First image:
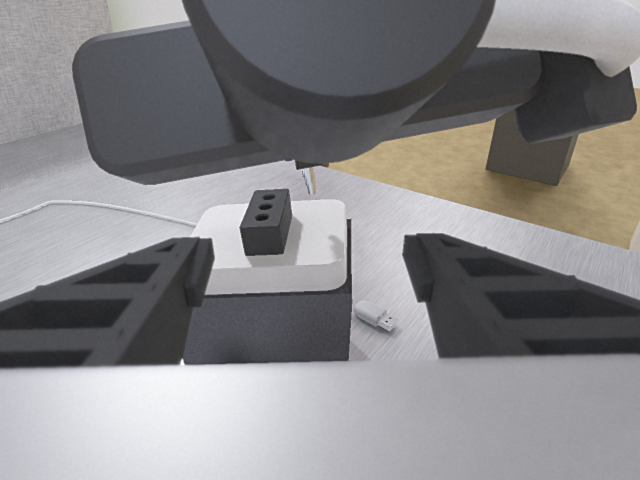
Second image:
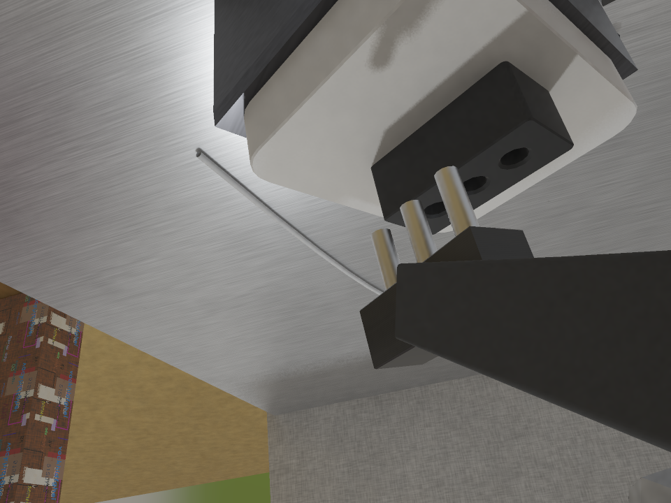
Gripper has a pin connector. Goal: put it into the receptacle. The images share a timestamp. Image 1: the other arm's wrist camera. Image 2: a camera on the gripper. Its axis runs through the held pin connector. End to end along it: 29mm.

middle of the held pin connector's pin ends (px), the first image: [309, 183]
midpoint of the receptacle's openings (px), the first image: [265, 206]
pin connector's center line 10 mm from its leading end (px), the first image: [306, 165]
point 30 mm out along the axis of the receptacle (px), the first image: [257, 153]
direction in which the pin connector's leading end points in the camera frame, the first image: [0.14, 0.85, 0.51]
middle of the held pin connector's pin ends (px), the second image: [410, 205]
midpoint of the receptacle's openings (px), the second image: [474, 186]
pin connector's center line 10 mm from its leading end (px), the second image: [424, 247]
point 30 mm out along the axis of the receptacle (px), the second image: [514, 297]
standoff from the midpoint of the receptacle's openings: 10.8 mm
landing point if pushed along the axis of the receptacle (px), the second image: [398, 164]
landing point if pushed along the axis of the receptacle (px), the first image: [311, 201]
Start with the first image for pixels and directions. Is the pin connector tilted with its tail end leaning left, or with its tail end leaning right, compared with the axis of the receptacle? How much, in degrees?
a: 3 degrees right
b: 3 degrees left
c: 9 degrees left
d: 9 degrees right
b
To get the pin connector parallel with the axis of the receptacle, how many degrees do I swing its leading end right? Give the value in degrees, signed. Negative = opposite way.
-3
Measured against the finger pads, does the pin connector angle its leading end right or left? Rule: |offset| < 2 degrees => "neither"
neither
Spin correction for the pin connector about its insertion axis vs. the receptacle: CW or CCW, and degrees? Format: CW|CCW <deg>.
CW 12
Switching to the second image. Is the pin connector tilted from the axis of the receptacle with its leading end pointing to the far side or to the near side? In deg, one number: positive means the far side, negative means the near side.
-3
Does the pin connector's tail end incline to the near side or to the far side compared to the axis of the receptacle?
far side
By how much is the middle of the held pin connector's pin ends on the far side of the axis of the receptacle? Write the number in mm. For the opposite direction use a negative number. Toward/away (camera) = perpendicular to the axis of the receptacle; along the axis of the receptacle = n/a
-19.9
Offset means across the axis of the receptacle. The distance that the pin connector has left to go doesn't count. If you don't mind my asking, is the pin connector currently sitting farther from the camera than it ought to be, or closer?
closer
